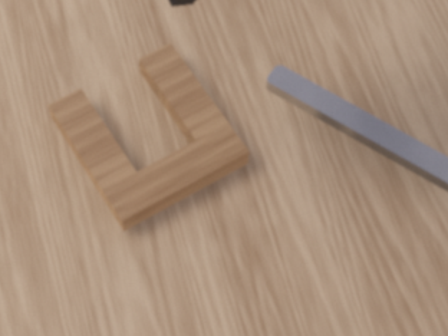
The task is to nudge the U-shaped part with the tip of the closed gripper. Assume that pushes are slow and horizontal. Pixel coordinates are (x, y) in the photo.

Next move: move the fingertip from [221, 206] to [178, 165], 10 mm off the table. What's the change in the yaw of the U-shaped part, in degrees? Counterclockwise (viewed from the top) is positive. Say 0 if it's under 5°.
0
